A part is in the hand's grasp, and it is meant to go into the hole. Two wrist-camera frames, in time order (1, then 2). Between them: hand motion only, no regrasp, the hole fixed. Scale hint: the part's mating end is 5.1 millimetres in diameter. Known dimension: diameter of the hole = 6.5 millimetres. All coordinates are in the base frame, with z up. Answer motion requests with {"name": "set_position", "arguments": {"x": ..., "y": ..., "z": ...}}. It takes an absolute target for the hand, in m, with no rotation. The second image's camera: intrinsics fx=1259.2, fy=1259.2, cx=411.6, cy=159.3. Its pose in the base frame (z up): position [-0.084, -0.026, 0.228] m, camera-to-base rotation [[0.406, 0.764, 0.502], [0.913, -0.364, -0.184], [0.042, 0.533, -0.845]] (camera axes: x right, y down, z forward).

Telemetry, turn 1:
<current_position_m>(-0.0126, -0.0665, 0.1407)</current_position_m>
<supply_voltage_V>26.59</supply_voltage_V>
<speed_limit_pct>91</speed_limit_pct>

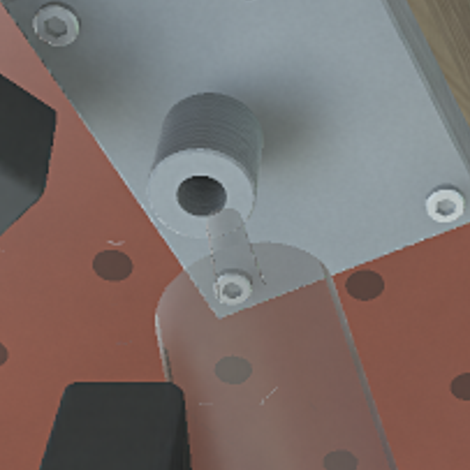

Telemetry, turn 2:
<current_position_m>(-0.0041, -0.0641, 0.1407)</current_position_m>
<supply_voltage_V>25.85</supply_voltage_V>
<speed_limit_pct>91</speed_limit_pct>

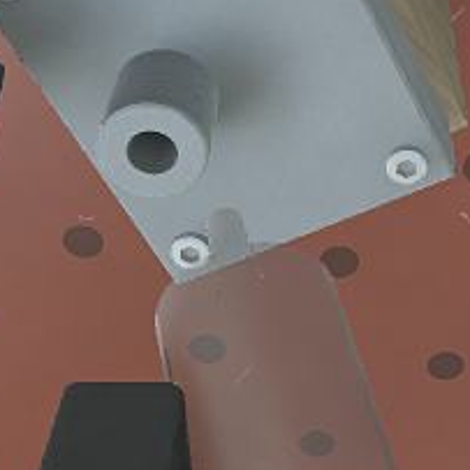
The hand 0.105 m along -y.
{"name": "set_position", "arguments": {"x": -0.0041, "y": -0.1691, "z": 0.1407}}
